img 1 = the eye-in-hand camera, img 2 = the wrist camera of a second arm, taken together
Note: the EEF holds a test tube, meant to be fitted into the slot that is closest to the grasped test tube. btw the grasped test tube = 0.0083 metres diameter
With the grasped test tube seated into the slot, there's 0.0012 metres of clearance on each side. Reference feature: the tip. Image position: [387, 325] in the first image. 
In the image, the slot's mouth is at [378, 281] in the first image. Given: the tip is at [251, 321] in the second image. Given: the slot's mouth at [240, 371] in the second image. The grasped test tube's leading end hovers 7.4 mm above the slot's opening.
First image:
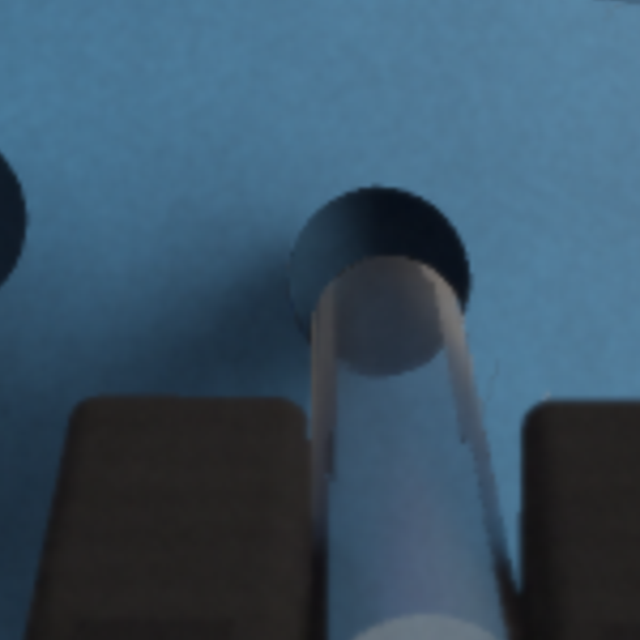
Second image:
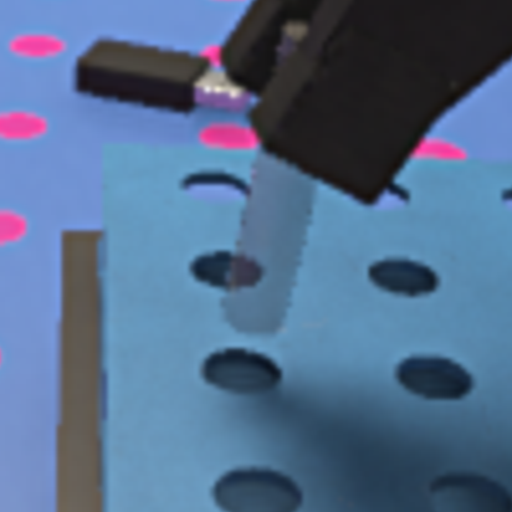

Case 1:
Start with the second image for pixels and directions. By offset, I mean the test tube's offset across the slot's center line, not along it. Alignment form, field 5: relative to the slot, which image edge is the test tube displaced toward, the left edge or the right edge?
Right edge

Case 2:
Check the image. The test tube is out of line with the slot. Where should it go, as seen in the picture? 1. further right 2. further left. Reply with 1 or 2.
2

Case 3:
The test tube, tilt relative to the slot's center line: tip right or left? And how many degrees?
7° left

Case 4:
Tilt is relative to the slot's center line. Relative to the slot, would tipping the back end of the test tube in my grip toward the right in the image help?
No

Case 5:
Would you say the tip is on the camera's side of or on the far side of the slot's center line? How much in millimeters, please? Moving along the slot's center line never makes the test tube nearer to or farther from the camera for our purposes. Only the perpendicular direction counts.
0.7 mm to the far side

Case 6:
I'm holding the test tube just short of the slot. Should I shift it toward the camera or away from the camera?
I should shift it toward the camera.

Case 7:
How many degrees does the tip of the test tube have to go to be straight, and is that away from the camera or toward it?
4°, away from the camera

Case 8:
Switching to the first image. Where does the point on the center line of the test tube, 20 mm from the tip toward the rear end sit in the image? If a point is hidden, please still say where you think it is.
[402, 486]

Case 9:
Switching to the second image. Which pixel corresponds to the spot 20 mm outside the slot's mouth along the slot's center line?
[253, 238]

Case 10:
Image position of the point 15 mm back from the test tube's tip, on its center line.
[275, 218]

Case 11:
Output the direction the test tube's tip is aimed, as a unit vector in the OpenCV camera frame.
[-0.16, 0.80, 0.58]

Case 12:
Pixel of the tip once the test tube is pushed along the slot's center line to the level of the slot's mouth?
[246, 368]

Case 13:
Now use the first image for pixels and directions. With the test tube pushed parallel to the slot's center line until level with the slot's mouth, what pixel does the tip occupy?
[387, 296]

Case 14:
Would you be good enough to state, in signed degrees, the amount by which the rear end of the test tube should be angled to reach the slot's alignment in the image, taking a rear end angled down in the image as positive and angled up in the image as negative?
-8°

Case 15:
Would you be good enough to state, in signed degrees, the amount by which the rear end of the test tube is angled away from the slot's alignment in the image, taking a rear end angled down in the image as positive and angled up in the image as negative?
+8°
